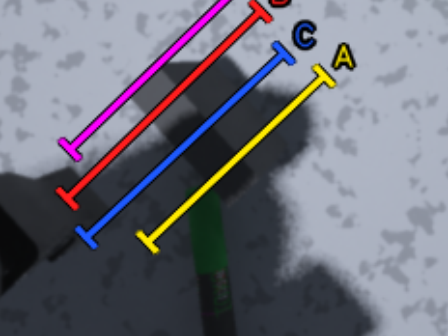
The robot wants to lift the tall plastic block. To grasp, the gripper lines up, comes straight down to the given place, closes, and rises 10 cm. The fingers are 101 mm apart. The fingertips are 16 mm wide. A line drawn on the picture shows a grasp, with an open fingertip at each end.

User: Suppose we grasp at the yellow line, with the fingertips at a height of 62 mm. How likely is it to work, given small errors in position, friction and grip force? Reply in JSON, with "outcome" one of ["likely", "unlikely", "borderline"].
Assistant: {"outcome": "likely"}
